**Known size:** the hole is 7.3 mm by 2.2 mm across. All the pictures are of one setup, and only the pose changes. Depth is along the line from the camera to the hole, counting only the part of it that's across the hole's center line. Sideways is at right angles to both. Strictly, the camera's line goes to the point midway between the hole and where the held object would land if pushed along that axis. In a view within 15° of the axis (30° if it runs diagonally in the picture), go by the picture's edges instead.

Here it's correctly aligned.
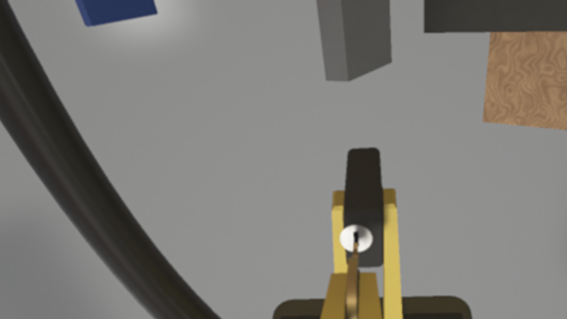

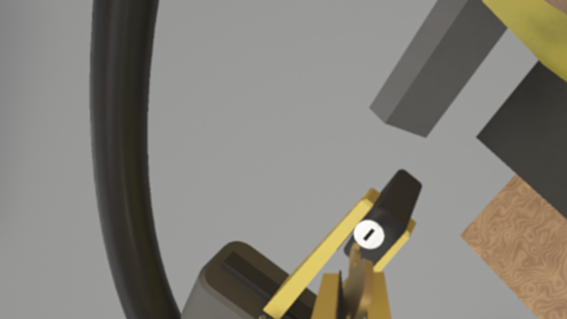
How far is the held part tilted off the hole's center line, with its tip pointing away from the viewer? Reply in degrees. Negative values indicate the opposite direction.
-3
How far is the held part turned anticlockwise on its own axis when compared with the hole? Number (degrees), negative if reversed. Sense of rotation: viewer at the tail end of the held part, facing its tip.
11
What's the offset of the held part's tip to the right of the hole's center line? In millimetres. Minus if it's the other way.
-2.8
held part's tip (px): [355, 245]
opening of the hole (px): [368, 234]
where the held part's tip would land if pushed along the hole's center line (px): [365, 228]

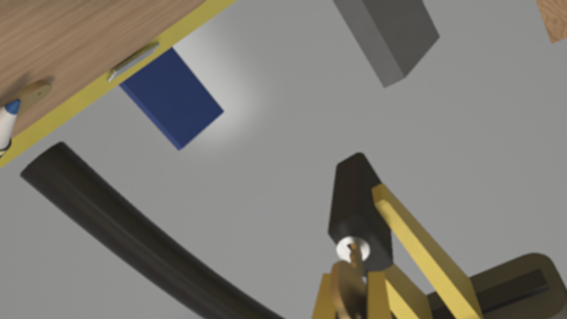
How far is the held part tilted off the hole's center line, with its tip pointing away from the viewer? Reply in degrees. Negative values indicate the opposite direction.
-1
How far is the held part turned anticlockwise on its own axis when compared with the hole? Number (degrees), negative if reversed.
-3
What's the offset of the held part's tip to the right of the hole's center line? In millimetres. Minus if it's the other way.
1.2
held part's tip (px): [356, 244]
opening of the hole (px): [353, 250]
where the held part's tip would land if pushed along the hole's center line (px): [356, 244]

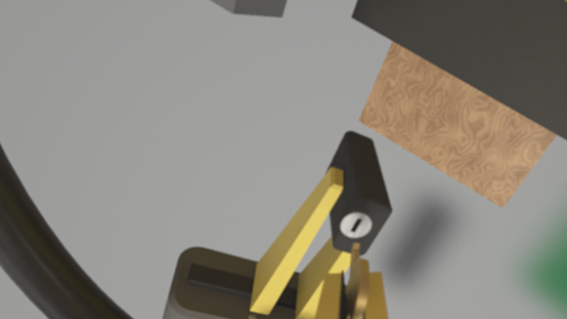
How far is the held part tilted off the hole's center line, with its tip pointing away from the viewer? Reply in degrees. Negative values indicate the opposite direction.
6
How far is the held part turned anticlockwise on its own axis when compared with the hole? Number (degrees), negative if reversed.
10
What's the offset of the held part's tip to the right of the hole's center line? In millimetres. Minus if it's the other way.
-1.6
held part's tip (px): [355, 245]
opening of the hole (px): [356, 225]
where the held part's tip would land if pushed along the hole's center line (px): [352, 226]

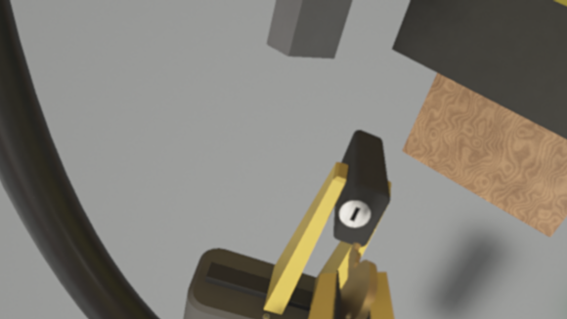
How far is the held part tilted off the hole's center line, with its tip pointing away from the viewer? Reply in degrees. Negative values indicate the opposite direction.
1
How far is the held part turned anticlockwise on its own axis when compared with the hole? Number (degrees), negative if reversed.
-6
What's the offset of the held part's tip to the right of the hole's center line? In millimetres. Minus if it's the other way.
-0.1
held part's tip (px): [355, 245]
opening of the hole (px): [354, 214]
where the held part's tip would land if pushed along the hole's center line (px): [354, 221]

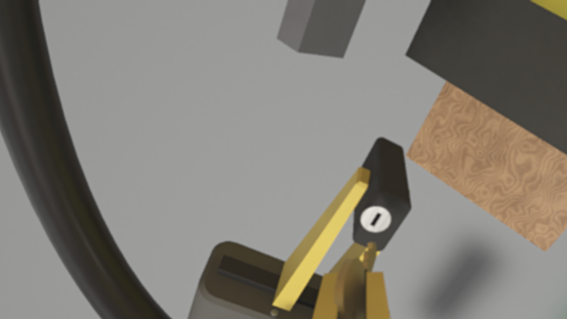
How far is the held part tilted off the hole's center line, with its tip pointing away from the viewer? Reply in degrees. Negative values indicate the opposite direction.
0
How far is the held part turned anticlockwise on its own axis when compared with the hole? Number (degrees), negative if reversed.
43
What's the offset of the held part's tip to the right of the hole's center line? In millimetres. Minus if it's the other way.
-1.1
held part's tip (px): [373, 244]
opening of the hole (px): [375, 219]
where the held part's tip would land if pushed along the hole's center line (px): [373, 215]

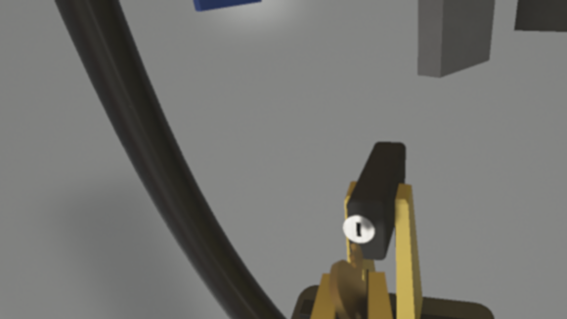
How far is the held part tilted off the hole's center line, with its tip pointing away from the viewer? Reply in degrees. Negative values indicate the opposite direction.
4
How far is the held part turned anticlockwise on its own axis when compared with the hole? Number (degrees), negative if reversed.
27
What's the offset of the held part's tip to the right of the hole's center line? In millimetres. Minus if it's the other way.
1.5
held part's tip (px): [356, 245]
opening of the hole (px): [358, 229]
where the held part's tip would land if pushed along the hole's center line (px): [361, 232]

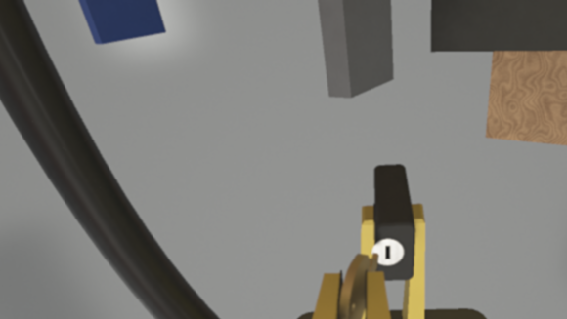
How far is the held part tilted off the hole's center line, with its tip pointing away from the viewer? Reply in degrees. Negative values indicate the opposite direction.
11
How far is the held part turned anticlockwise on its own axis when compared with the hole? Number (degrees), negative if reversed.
-4
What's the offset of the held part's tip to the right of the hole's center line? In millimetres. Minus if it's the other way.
-4.6
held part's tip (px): [376, 257]
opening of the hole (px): [387, 252]
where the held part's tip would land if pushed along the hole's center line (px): [376, 247]
